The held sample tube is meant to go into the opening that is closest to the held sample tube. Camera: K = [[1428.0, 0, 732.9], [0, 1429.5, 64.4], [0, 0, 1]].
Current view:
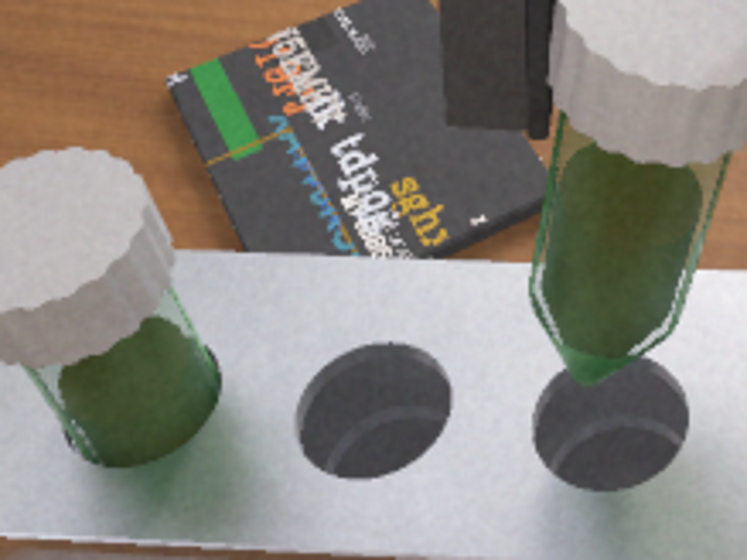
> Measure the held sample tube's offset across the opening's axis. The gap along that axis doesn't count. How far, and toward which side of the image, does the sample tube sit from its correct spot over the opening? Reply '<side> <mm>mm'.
left 1.8mm

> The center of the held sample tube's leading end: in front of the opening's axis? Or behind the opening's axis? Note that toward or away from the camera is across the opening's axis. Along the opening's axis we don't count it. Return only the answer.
Behind

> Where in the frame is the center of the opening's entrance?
(610, 419)

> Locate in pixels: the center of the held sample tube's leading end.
(587, 369)

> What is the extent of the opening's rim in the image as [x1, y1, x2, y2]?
[531, 352, 689, 491]

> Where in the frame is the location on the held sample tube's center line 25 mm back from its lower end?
(616, 252)

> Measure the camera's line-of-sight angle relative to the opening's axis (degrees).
31.6

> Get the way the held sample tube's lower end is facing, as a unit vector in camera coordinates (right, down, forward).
[-0.21, 0.70, 0.68]

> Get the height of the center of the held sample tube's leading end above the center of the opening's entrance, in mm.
3.5

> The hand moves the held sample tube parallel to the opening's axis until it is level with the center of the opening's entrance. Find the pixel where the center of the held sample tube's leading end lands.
(590, 384)
